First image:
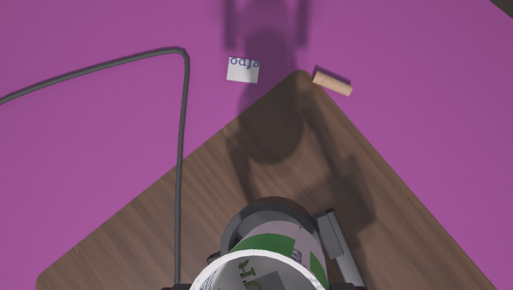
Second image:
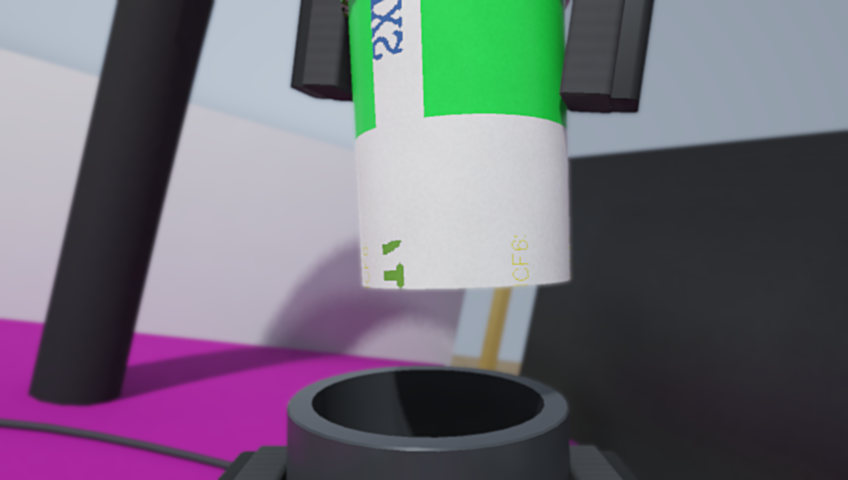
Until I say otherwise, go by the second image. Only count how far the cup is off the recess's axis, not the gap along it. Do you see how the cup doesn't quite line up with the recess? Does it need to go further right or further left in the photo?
It needs to go further left.
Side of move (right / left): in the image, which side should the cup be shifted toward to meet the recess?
Left
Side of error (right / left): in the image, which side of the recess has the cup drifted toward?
Right
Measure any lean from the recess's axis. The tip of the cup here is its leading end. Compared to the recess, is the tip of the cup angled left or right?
Right.
